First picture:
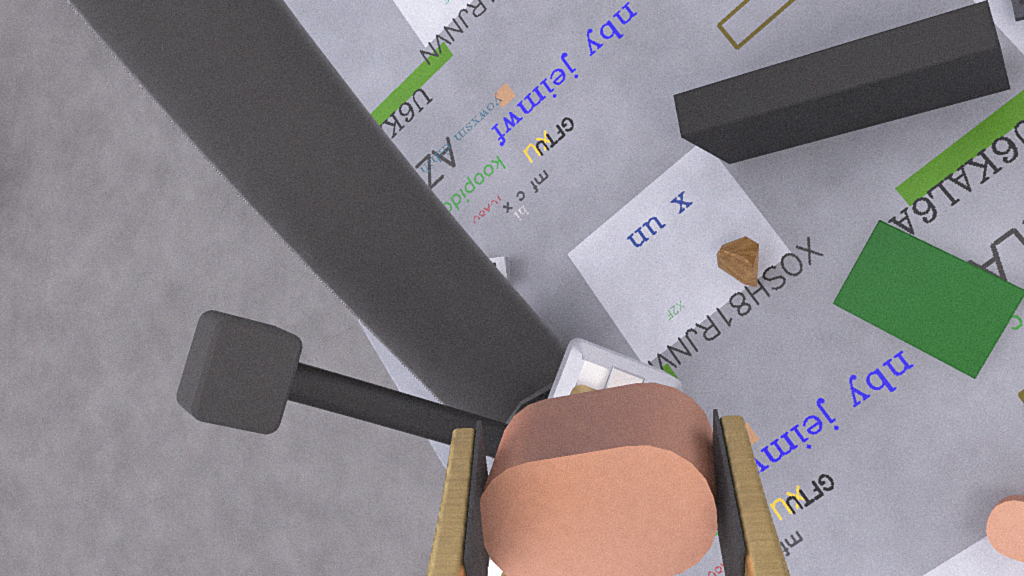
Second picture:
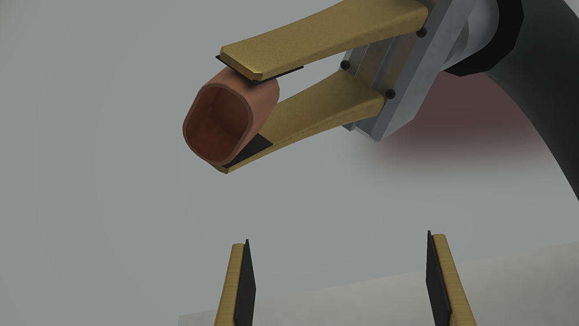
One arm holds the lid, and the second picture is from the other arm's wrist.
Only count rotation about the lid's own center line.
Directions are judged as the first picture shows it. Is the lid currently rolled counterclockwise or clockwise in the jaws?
counterclockwise
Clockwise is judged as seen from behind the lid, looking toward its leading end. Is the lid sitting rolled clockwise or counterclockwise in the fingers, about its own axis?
counterclockwise
